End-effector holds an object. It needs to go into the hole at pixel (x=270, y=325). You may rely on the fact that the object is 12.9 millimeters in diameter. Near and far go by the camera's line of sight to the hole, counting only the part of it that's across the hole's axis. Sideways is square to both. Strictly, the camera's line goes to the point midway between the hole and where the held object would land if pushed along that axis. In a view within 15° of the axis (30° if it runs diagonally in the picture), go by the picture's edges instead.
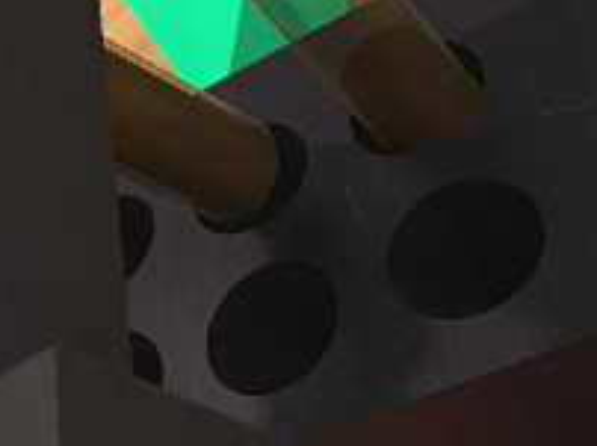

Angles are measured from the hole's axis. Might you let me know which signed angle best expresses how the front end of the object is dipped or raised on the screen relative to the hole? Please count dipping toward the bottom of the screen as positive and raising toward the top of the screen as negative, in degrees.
-14°
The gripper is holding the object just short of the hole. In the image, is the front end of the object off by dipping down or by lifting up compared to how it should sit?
up
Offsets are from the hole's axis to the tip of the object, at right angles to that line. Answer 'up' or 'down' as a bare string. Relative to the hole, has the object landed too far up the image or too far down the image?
up
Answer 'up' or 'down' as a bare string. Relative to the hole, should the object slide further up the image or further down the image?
down
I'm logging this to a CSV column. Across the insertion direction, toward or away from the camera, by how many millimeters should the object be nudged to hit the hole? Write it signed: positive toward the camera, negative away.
14.3
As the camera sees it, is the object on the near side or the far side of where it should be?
the far side
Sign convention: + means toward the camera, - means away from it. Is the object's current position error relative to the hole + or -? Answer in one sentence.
The error is -.
